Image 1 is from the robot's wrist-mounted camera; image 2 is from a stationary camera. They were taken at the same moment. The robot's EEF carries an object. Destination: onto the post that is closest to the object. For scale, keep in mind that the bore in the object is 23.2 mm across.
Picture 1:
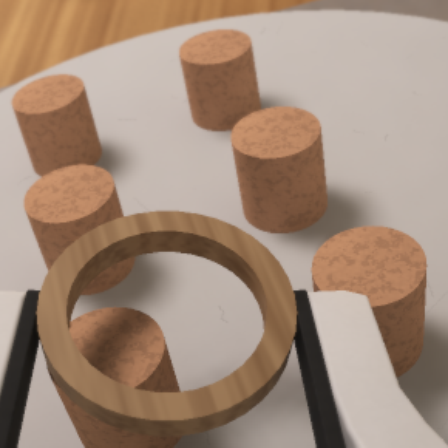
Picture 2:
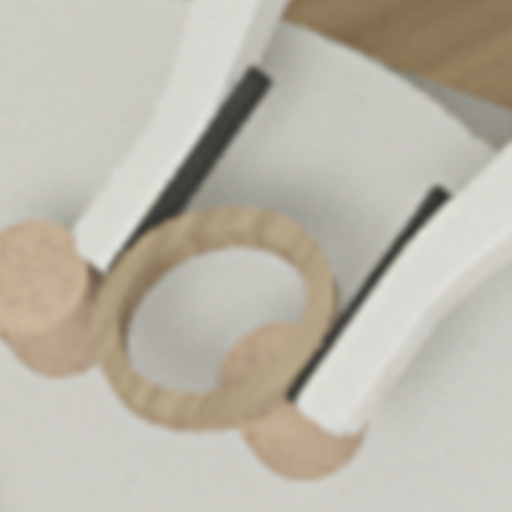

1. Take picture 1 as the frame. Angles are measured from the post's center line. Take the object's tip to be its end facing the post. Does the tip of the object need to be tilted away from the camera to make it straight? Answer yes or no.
no
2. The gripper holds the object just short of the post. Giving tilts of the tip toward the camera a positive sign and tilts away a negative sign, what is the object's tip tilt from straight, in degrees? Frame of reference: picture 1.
-11°
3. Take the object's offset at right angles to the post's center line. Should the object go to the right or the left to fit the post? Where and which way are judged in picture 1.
It should go to the left.
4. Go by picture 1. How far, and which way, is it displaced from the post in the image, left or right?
8.1 mm right
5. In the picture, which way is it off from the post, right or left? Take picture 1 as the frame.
right
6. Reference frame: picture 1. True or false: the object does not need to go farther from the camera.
False
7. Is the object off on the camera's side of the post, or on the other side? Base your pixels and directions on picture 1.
the camera's side
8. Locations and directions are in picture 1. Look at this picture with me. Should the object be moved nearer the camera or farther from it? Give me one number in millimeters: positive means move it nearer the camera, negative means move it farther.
-2.6 mm
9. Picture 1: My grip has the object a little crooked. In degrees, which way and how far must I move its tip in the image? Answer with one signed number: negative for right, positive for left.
-8°
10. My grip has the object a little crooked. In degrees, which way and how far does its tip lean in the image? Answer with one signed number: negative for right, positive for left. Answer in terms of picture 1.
8°
